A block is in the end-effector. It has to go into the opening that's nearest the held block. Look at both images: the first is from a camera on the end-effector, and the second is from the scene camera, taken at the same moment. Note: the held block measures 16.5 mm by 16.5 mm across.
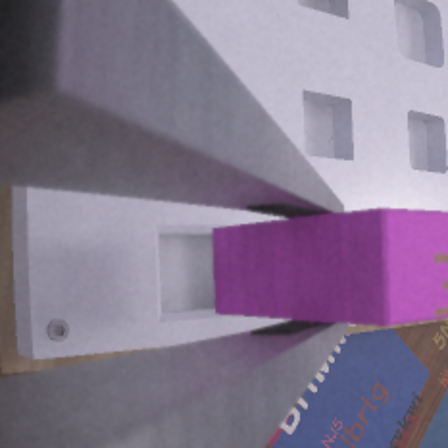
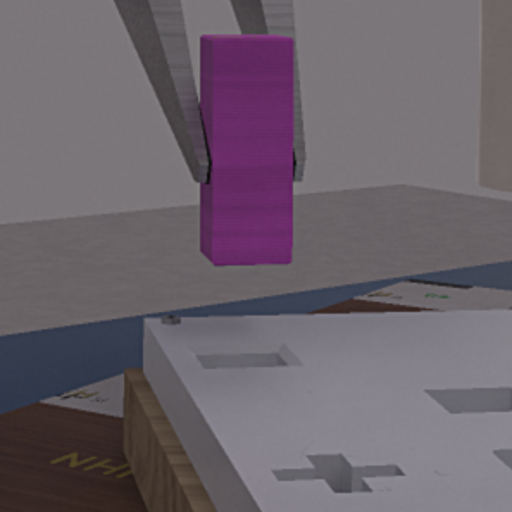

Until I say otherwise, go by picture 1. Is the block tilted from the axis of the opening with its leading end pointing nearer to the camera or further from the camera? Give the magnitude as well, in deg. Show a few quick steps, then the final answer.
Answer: Leading end at (247, 269)
30 mm back along its center line: (349, 267)
If it were straight, that would be at (350, 265)
The difference has a component of 0.9 px nearer to the camera
At about 4.36 px/mm, that's 0.9 / 4.36 = 0.2 mm
Its tail end leans asin(0.2 / 30) = 0° that way
Final answer: 0°
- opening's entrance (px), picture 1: (198, 271)
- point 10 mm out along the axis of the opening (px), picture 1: (221, 270)
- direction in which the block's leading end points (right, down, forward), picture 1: [-0.65, 0.01, 0.76]
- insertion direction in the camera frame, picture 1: [-0.65, 0.02, 0.76]
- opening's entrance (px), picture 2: (244, 355)
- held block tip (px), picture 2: (245, 258)
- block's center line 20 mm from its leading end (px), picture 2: (245, 163)
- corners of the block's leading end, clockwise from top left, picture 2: (202, 253), (274, 251), (289, 264), (214, 266)
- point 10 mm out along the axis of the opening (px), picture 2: (244, 308)
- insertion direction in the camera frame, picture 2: [-0.01, 0.99, 0.13]
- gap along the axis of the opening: 20.4 mm
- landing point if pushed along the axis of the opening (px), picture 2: (243, 354)
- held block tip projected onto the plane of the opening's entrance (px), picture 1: (196, 271)
